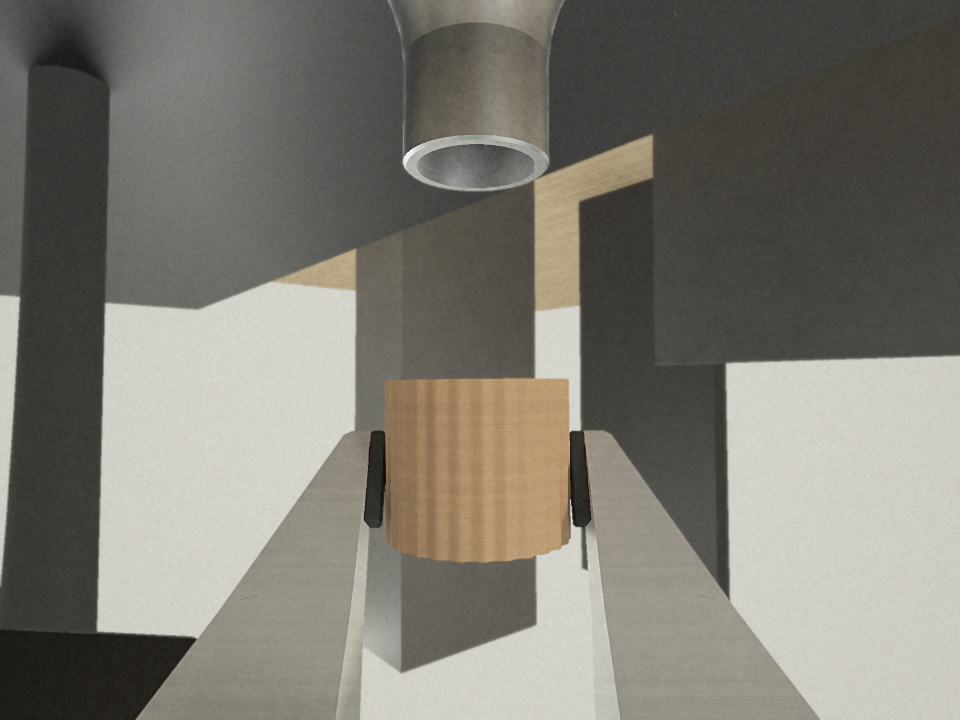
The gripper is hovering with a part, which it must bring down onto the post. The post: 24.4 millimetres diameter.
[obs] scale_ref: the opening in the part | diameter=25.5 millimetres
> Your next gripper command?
It's lined up and straight, so push it straight on.
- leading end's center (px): [476, 379]
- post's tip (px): [476, 168]
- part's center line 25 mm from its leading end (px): [478, 531]
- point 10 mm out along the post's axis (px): [476, 227]
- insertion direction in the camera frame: [0.00, -1.00, 0.04]
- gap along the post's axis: 36 mm
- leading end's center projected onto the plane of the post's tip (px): [476, 168]
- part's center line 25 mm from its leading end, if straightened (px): [477, 531]
